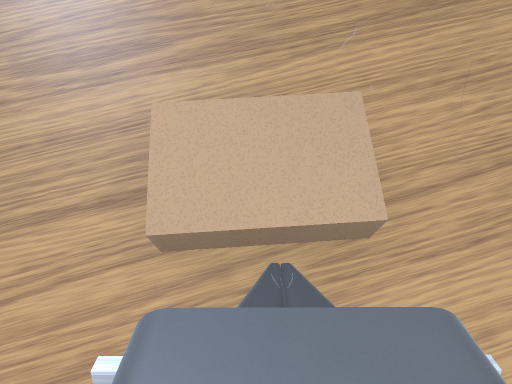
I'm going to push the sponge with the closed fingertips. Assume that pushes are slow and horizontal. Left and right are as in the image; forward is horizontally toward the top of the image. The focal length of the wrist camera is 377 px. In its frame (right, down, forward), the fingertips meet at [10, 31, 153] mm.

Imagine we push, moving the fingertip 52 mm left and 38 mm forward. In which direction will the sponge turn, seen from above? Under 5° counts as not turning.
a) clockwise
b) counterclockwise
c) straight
a
